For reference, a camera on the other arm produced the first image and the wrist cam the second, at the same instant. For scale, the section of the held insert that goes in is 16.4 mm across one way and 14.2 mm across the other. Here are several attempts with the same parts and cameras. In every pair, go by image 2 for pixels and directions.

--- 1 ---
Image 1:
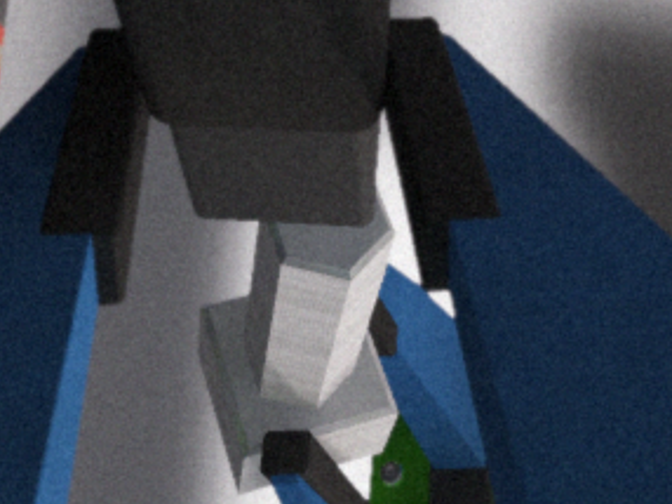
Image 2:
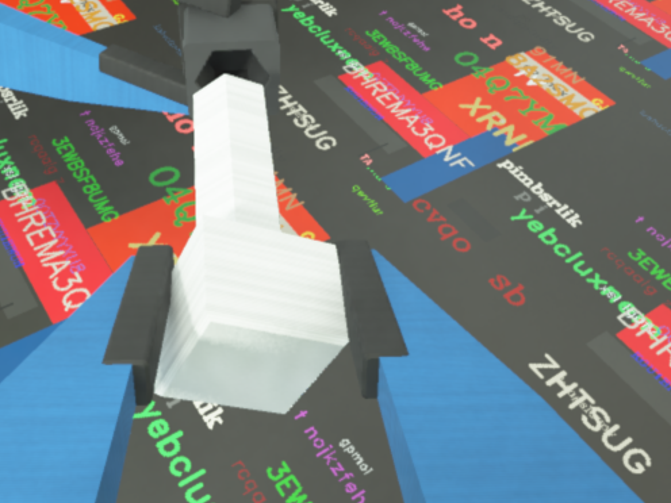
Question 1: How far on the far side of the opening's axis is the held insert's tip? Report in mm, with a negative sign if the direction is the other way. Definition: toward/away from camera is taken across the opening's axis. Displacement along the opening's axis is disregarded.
-3
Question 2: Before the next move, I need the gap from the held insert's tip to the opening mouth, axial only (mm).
16

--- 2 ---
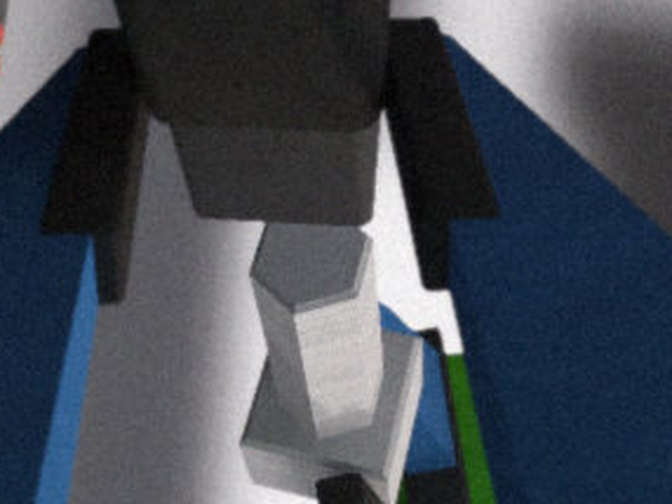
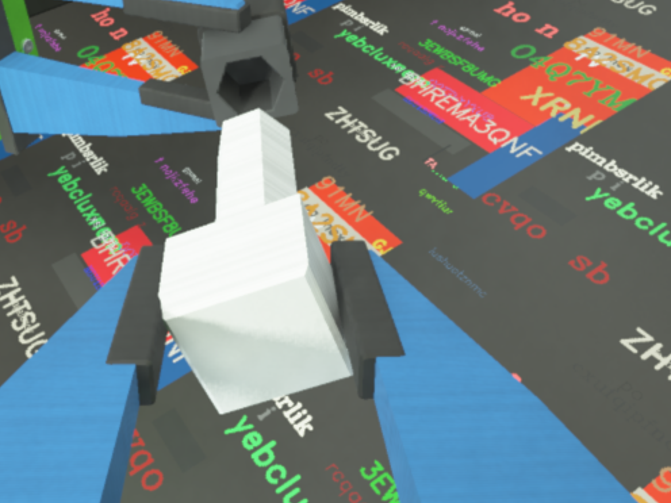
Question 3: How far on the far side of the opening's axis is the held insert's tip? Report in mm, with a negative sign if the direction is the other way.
0
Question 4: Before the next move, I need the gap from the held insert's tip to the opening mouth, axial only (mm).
28

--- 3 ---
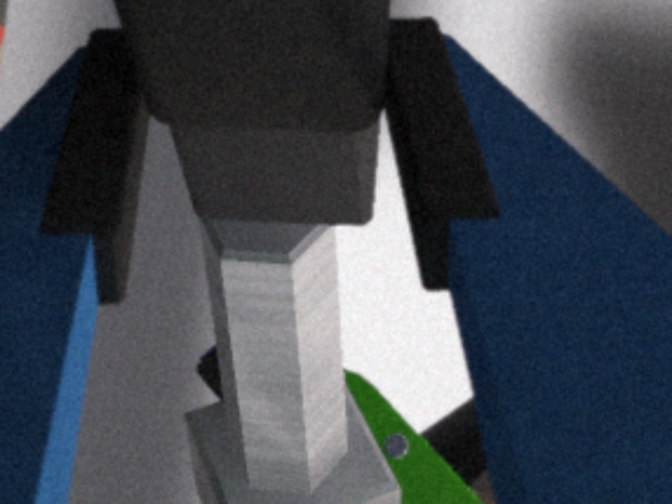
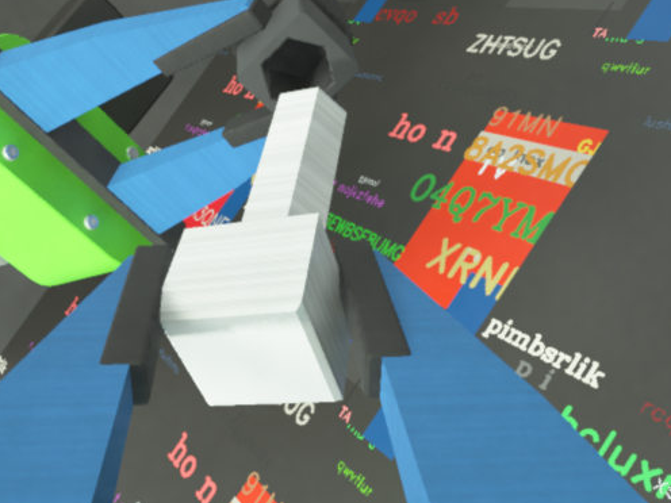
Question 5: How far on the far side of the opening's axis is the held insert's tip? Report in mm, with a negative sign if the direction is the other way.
+4
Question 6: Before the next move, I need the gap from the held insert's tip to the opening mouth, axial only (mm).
14

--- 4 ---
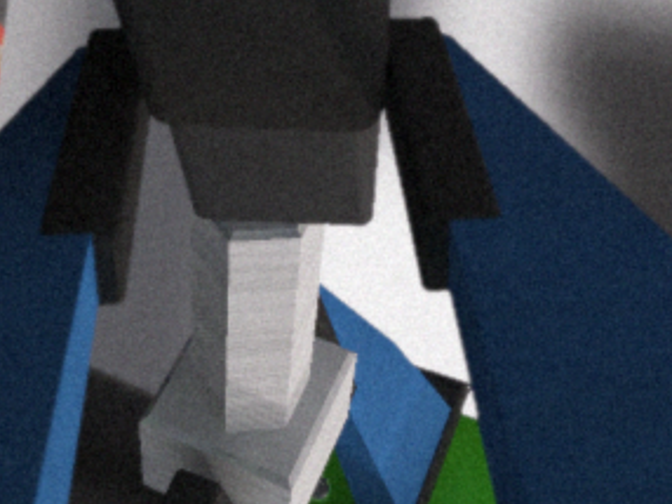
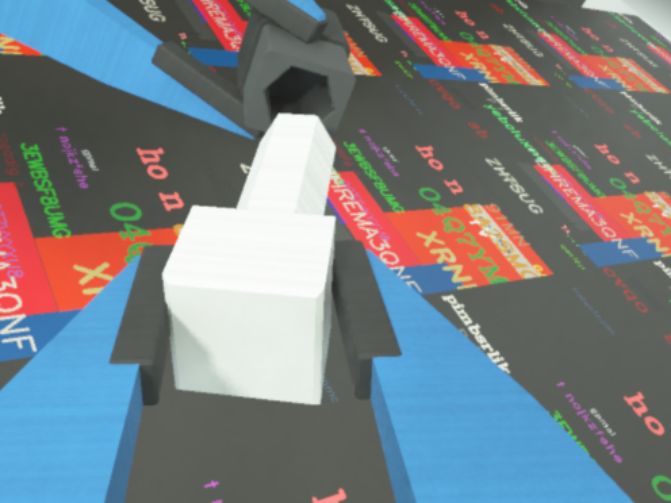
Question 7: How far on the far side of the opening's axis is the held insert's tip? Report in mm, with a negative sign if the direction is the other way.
+4
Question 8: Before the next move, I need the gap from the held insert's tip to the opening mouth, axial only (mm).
13

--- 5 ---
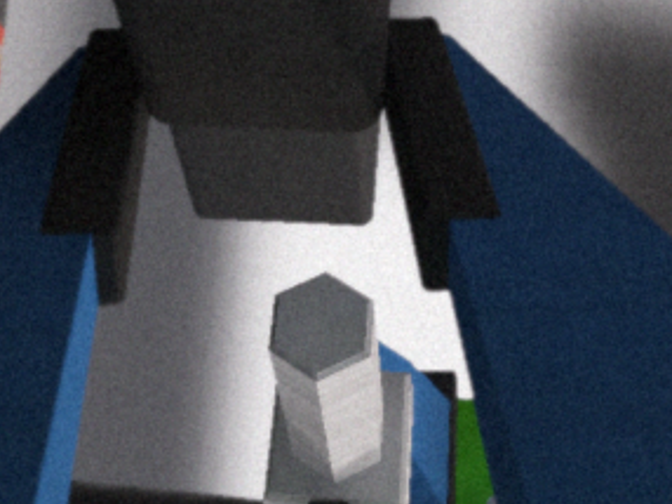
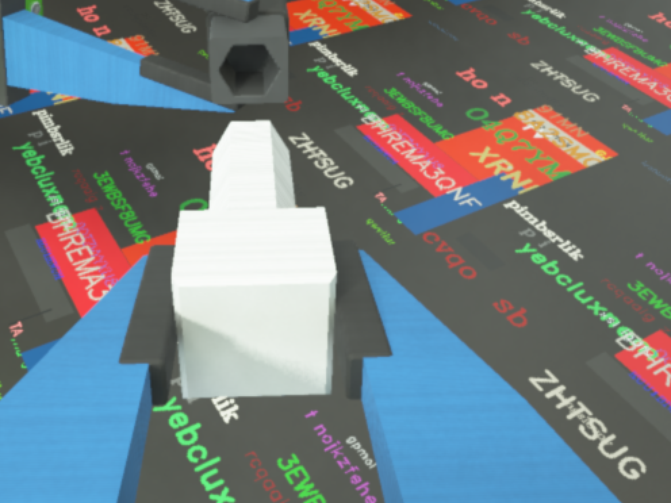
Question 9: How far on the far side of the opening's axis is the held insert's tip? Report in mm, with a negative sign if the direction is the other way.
0
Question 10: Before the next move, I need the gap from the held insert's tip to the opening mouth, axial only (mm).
49
